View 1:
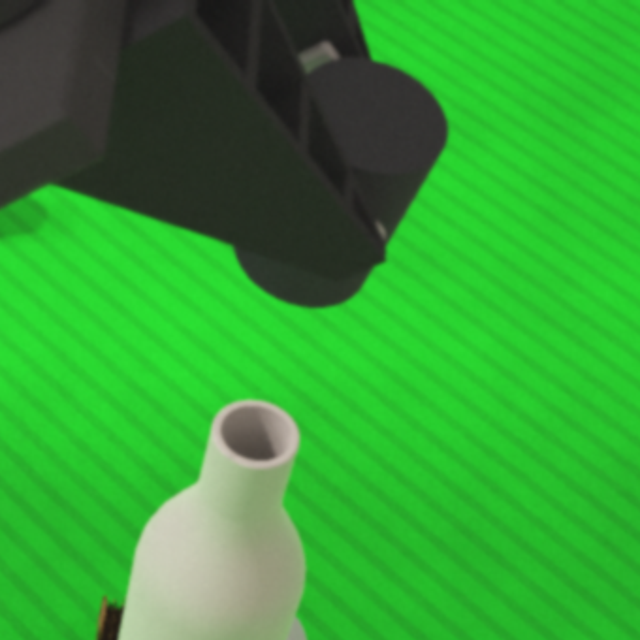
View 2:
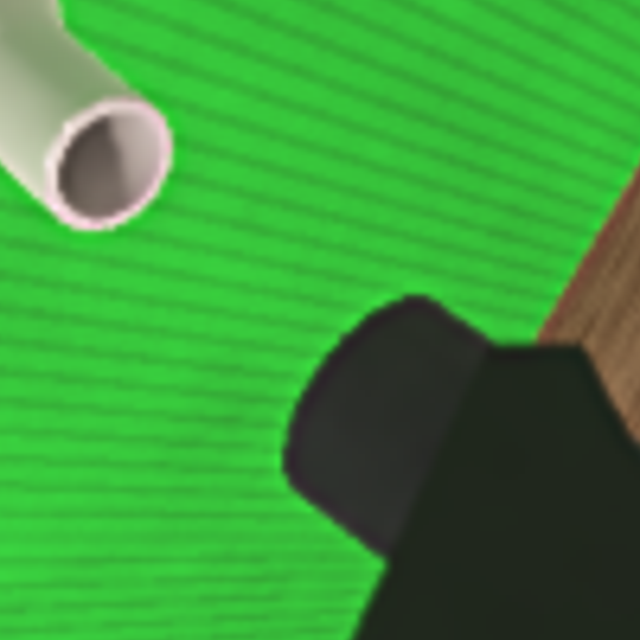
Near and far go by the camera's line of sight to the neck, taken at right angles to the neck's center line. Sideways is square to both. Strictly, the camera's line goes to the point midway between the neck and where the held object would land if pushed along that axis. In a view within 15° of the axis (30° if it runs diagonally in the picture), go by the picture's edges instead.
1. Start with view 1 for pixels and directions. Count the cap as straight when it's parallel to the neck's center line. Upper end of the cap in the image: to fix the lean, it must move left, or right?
left
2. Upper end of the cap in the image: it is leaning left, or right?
right
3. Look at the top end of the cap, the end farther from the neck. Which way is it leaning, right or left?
Right
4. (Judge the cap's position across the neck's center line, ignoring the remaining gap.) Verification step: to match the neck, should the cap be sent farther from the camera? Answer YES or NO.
NO
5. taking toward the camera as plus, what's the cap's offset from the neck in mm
-1 mm
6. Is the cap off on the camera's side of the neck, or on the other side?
the other side
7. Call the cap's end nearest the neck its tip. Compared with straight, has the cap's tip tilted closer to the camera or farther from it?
Farther from the camera.
